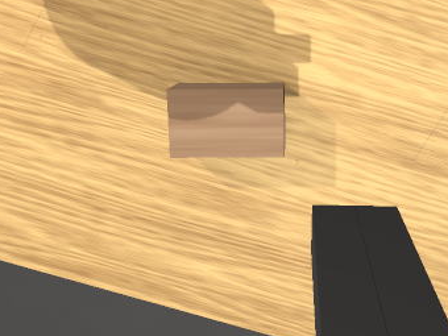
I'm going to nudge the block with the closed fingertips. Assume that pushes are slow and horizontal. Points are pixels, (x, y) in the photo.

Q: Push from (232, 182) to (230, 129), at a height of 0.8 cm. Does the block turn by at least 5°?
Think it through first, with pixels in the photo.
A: In the photo, it goes mostly up.
The center of mass is at (229, 118).
The push's line passes through the center of mass.
Pushing up, through the center of mass, slides it with almost no turn.
Answer: No
